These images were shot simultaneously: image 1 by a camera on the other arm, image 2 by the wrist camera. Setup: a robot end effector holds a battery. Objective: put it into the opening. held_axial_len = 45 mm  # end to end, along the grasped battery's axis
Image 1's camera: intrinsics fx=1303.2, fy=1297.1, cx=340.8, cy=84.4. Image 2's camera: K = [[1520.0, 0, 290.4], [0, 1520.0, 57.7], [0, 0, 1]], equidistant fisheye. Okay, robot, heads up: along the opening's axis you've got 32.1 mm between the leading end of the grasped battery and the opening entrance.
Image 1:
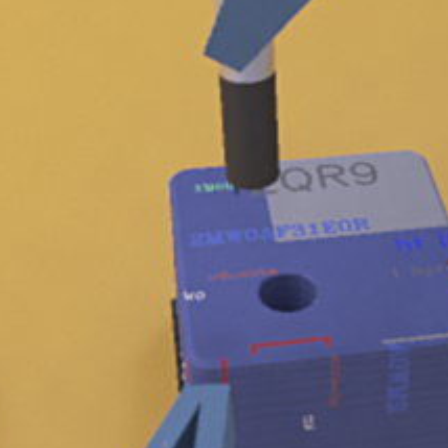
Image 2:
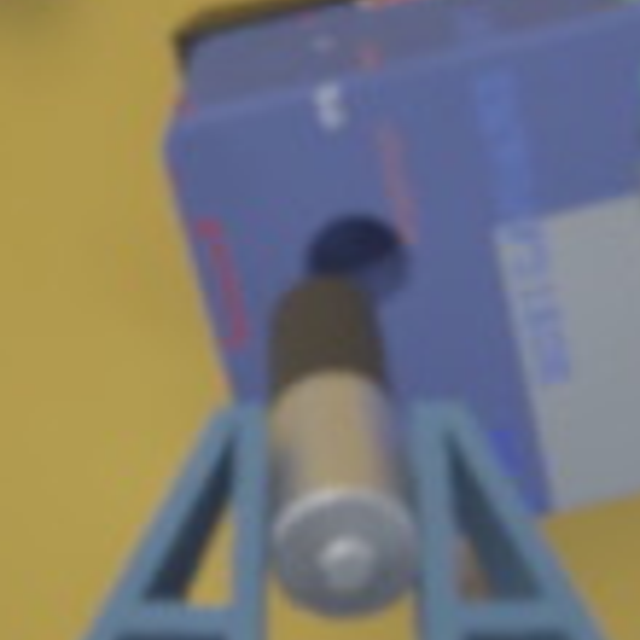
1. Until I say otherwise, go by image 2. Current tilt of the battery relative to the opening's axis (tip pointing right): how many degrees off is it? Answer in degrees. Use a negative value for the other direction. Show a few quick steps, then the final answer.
Tip at x=324, y=325
30 mm back along its center line: x=337, y=468
If it were straight, that would be at x=325, y=479
The difference has a component of 12.4 px right
At about 13.16 px/mm, that's 12.4 / 13.16 = 0.9 mm
Its tail end leans asin(0.9 / 30) = 2° that way, so its tip points left
=> -2
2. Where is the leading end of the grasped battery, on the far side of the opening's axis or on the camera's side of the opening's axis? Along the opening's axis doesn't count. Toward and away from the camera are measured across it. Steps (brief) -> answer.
Image 2: tip at x=324, y=325, opening at x=357, y=266
Image 1: tip at x=252, y=176, opening at x=288, y=291
Let g be the gap along the axis, d the offset away from image 2's camera, and s the offset to the right in image 2
s ≈ -3.7 mm
In image 2 it looks 5.4 mm out along the axis: 0.36 g + 0.93 d + 0.03 s = 5.4
In image 1 it looks 22.0 mm out along the axis: 0.75 g - 0.04 d + 0.66 s = 22.0
Solving: g = 32.2 mm, d = -6.6 mm
=> camera's side
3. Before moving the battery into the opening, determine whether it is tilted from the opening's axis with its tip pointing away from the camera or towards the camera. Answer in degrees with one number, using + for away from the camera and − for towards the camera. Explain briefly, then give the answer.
Tip at x=324, y=325
30 mm back along its center line: x=337, y=468
If it were straight, that would be at x=325, y=479
The difference has a component of 9.9 px towards the camera
At about 11.4 px/mm, that's 9.9 / 11.4 = 0.9 mm
Its tail end leans asin(0.9 / 30) = 2° that way, so its tip points away from the camera
=> 2
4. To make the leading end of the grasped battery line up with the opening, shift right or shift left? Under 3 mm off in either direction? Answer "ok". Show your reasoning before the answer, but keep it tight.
Tip at x=324, y=325, opening at x=357, y=266
Gap along the axis ≈ 32.1 mm
Pushed straight in, it lands at x=322, y=215
Its miss has a component of 32.2 px left
Scale that way ≈ 8.7 px/mm
Offset = 32.2 / 8.7 = 3.7 mm
=> right
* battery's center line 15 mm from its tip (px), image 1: x=249, y=109
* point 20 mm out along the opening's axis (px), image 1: x=287, y=215
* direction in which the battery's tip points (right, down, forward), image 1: [0.01, 0.86, 0.50]
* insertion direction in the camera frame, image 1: [-0.02, 0.85, 0.53]
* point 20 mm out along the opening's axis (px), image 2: x=362, y=334
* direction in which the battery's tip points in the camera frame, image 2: [-0.01, -0.20, 0.98]
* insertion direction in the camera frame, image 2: [0.02, -0.23, 0.97]
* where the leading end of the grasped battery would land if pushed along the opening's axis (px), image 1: x=256, y=302
